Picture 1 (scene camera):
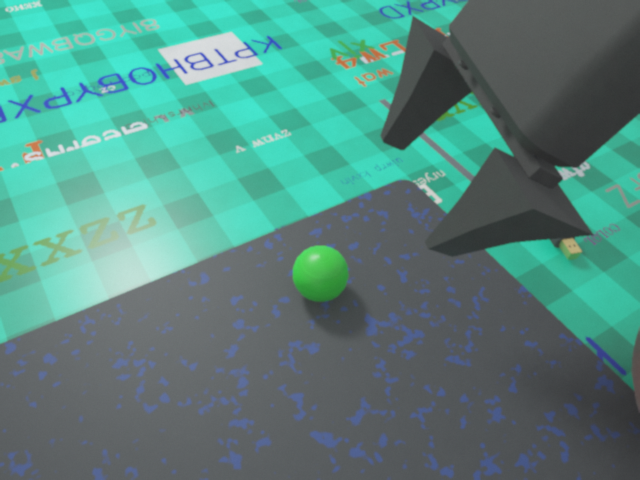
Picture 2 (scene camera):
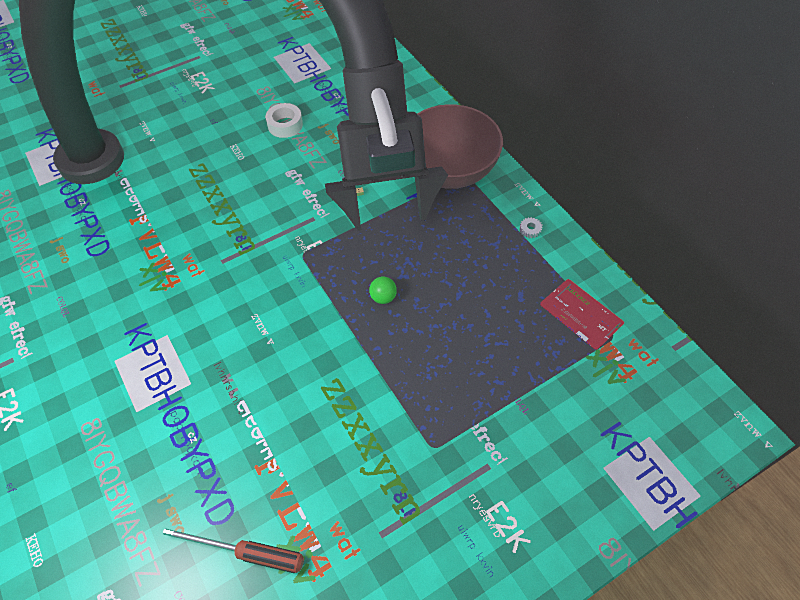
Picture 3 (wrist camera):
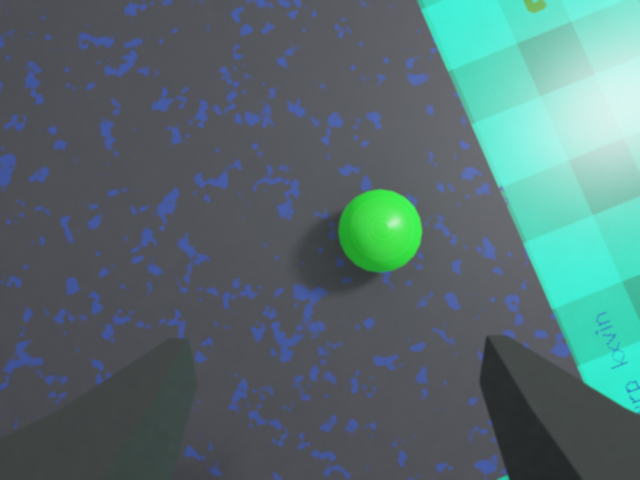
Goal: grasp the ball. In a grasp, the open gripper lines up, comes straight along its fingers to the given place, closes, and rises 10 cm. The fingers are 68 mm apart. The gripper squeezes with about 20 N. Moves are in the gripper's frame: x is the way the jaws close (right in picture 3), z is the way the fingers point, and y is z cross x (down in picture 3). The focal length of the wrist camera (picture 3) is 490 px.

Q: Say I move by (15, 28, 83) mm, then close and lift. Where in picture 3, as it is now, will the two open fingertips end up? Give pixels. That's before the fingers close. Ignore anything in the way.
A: (290, 279) and (456, 277)

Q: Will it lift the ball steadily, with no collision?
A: No

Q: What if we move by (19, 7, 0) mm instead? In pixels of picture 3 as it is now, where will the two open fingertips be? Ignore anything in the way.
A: (273, 382) and (557, 380)

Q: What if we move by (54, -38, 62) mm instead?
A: (398, 130) and (620, 125)
